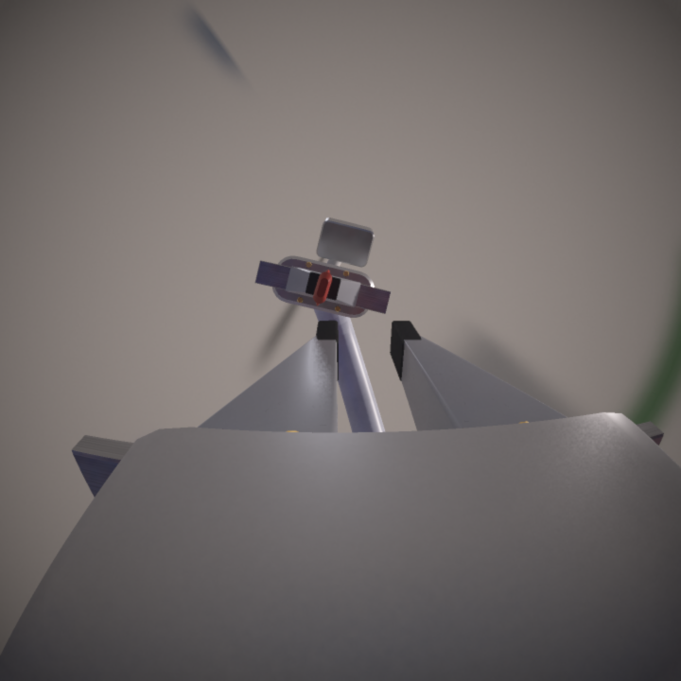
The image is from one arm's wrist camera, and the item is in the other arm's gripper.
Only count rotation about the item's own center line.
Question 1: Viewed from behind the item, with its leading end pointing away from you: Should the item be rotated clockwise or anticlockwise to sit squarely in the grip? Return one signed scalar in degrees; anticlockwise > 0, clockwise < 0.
-4
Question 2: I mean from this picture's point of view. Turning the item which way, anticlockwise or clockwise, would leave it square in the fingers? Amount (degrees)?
4 degrees anticlockwise
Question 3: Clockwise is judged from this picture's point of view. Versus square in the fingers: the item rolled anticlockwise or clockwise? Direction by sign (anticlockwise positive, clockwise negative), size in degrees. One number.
-4
